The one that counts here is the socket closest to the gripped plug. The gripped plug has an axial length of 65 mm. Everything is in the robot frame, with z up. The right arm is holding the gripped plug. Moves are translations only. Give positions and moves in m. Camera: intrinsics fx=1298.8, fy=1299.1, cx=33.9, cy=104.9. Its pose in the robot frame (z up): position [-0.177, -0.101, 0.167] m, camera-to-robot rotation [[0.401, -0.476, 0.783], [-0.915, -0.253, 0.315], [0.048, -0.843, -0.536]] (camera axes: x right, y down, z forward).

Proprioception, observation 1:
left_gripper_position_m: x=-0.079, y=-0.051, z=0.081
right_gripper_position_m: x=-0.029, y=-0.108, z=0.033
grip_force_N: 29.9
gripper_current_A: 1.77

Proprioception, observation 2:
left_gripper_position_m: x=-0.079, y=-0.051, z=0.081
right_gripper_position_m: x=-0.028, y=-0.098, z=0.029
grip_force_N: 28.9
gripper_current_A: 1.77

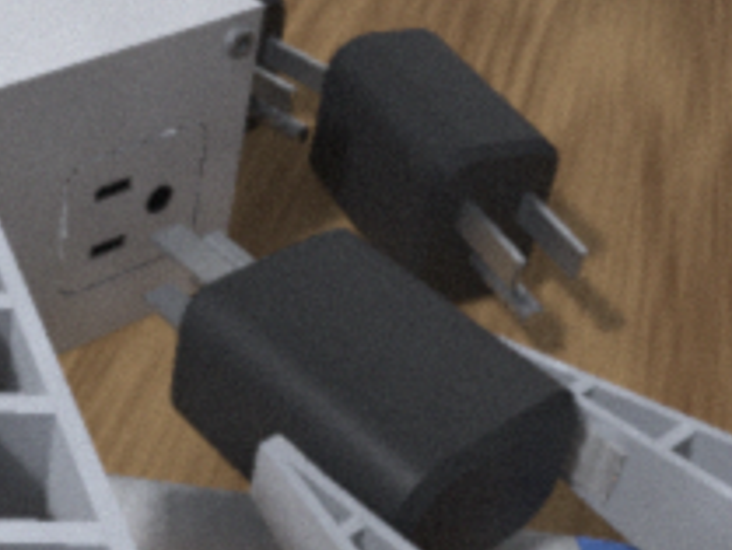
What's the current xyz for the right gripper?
x=-0.028, y=-0.098, z=0.029

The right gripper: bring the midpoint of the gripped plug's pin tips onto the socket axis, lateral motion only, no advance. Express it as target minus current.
x=0.000, y=0.000, z=0.000

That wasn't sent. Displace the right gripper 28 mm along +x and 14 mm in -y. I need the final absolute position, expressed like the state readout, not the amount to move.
x=0.000, y=-0.112, z=0.029
